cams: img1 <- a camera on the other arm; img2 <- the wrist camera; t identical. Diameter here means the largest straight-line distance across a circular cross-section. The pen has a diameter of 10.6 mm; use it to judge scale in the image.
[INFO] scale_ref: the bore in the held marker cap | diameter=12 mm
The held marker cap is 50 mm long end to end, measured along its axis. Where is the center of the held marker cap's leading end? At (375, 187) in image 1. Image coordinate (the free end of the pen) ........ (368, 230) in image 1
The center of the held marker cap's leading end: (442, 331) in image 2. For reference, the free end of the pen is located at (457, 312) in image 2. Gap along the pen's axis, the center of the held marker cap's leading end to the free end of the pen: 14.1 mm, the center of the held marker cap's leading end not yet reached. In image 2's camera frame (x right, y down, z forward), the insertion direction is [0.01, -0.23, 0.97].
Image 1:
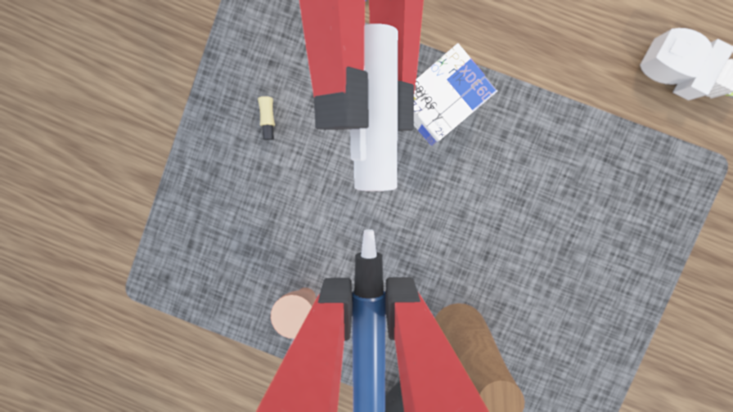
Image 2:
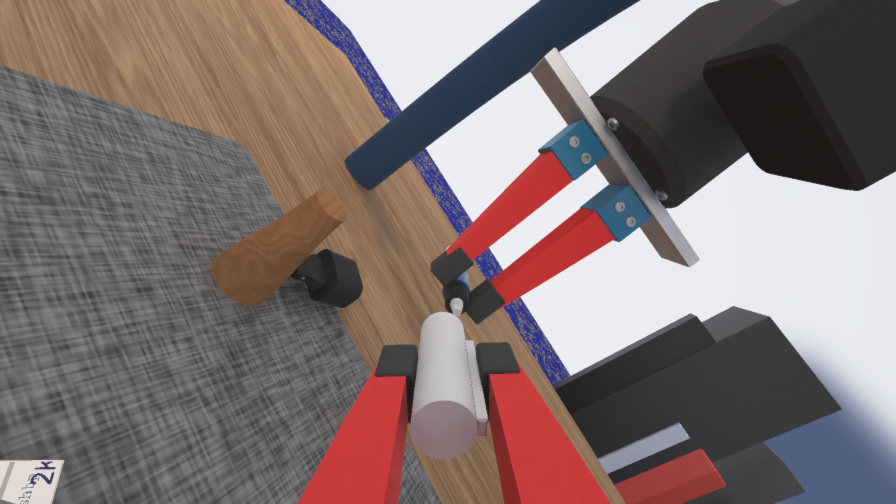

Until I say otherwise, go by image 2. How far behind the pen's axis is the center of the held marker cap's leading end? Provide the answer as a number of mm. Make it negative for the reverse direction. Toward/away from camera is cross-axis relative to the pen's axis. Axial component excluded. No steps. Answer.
1.1

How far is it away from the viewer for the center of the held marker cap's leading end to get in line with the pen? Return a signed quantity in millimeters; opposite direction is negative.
-1.1

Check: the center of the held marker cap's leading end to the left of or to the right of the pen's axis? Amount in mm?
left, 5.2 mm

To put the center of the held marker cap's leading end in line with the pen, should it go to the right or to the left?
right

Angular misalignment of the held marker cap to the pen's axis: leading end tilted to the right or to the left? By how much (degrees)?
left, 2 degrees

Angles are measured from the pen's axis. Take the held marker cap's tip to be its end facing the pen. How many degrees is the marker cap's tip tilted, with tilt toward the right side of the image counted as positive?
-2°
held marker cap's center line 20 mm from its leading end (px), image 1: (375, 128)
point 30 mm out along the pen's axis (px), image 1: (368, 141)
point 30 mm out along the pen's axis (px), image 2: (458, 350)
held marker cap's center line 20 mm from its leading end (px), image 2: (442, 360)
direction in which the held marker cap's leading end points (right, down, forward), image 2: [-0.02, -0.23, 0.97]
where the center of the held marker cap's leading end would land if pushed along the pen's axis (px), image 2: (443, 315)
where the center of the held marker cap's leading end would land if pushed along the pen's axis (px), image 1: (375, 227)
